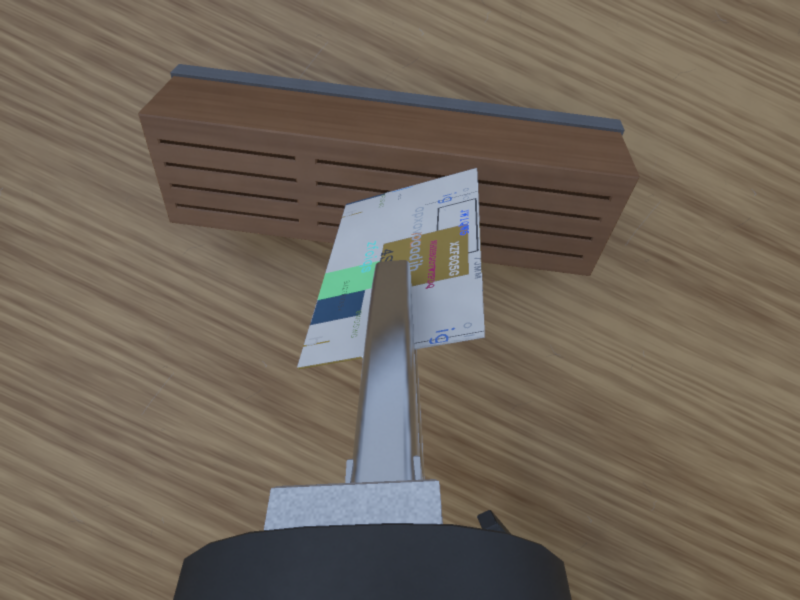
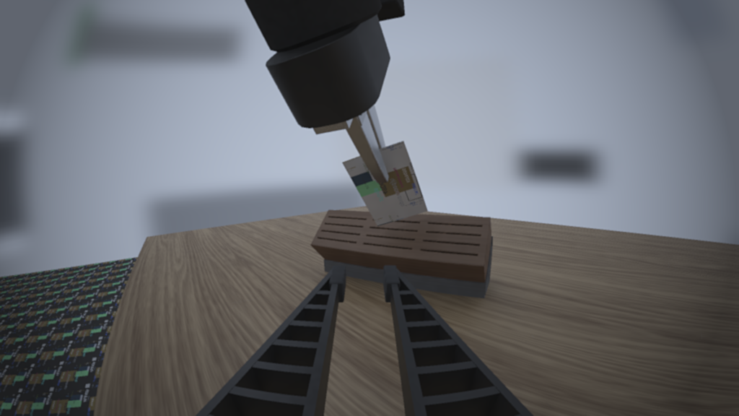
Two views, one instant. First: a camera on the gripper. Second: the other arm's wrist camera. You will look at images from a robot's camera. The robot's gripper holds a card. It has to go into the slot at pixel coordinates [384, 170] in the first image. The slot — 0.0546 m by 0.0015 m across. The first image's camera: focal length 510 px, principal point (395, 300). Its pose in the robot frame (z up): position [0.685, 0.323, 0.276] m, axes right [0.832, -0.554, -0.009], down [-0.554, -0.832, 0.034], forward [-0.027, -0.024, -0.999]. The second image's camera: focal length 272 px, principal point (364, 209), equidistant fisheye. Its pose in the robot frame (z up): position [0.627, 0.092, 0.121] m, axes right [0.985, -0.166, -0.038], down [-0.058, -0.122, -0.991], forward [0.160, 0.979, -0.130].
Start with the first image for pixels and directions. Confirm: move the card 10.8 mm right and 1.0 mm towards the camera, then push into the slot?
Not yet. That move goes the wrong way. Tilt the card's back end 3° away from the camera, pivoting on its tip. Turn it 25° clockwise, as seen from its back end. Shift the card 10.8 mm left and 1.0 mm towards the camera. Then slide it straight in.
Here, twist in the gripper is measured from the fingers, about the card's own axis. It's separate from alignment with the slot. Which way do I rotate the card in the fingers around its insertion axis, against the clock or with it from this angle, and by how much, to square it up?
With the clock, 15°
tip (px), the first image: (409, 187)
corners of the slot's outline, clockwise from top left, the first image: (318, 160), (450, 177), (449, 180), (318, 163)
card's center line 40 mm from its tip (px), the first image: (400, 249)
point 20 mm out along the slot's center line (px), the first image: (378, 199)
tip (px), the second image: (402, 218)
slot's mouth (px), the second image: (395, 220)
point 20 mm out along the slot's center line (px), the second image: (389, 209)
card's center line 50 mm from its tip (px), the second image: (386, 183)
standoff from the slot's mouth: 7.2 mm
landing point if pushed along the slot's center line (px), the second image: (404, 222)
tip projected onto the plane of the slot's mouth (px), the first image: (410, 177)
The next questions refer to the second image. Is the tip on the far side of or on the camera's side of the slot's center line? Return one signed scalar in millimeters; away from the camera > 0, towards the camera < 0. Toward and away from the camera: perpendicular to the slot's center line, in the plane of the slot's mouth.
-7.9
